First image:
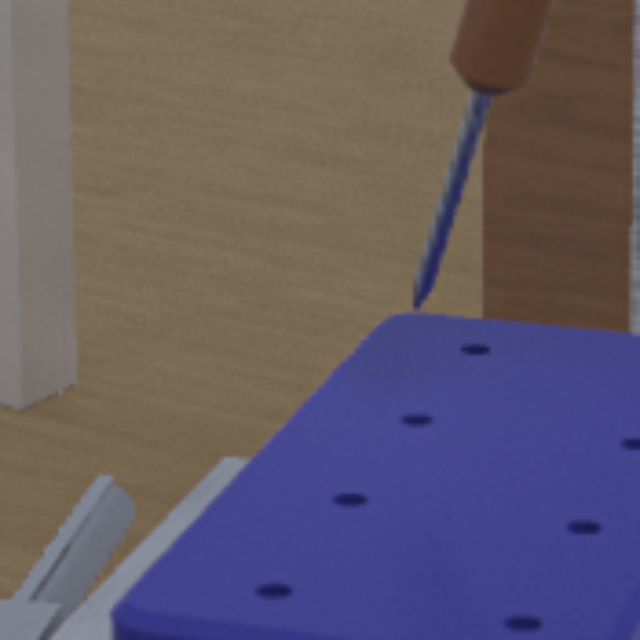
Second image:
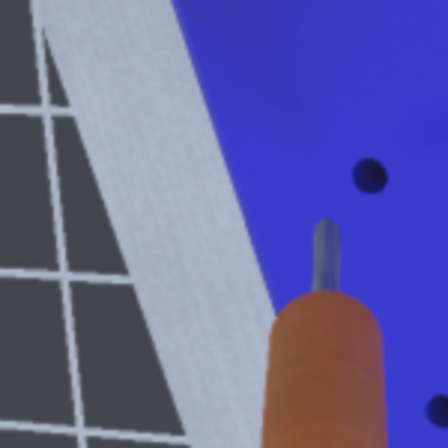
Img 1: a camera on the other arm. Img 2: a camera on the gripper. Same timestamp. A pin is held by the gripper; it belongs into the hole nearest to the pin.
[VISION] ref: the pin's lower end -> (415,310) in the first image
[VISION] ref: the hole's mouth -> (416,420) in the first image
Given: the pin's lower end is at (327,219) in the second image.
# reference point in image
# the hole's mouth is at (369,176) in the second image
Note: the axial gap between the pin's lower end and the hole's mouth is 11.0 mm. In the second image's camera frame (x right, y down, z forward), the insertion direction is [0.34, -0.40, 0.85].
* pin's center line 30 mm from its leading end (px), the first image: (501,30)
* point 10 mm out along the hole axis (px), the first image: (416,319)
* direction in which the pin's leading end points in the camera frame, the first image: [-0.23, 0.89, 0.40]
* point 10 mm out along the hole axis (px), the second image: (331,213)
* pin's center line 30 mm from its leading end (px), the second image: (325,366)
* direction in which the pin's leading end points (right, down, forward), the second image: [0.02, -0.42, 0.91]
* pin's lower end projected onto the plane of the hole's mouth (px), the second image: (370,178)
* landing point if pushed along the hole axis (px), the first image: (415,420)
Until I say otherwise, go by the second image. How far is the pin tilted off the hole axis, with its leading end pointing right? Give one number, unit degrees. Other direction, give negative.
-18
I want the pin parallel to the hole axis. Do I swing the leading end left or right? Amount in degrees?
right, 18 degrees
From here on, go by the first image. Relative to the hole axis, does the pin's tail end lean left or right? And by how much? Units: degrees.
right, 15 degrees
